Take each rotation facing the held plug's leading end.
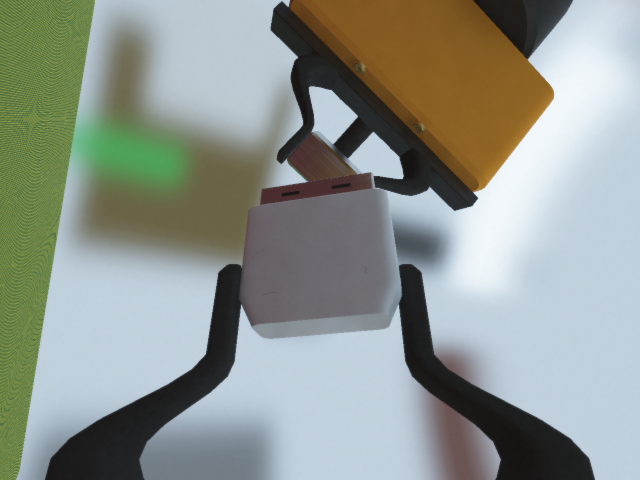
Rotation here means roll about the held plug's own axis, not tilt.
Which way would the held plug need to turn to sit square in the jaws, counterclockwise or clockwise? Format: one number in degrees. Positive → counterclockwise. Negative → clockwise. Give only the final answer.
12

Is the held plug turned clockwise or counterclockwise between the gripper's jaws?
clockwise

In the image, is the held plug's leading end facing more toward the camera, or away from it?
away
